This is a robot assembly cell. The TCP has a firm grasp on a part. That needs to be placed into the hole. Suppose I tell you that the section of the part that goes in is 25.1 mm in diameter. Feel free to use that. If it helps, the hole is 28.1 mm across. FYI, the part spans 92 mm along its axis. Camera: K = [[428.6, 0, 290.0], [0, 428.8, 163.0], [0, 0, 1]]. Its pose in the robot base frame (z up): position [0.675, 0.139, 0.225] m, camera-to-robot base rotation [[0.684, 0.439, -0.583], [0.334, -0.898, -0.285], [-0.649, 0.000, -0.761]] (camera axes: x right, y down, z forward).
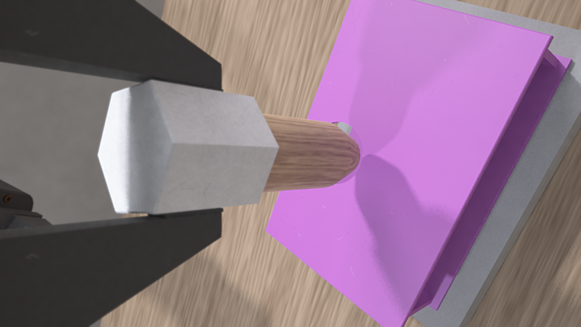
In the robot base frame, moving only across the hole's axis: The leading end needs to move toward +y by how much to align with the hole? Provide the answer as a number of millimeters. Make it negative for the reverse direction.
-4.7

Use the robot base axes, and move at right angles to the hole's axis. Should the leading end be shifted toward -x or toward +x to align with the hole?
-x

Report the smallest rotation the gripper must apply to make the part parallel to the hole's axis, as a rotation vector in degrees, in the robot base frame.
[0, 0, 0]

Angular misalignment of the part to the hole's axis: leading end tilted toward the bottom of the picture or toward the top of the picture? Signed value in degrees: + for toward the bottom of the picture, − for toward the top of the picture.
0

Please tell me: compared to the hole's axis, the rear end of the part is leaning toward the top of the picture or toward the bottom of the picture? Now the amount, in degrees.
0°

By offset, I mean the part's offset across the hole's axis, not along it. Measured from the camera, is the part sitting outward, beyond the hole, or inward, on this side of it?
Inward

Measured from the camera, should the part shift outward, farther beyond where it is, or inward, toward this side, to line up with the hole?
Outward
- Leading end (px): (343,155)
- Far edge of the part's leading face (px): (328,154)
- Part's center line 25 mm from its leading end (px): (305,154)
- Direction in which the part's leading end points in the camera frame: [0.65, 0.00, 0.76]
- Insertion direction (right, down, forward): [0.65, 0.00, 0.76]
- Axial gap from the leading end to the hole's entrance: 14.2 mm
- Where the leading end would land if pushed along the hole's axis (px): (362,155)
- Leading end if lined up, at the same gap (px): (316,152)
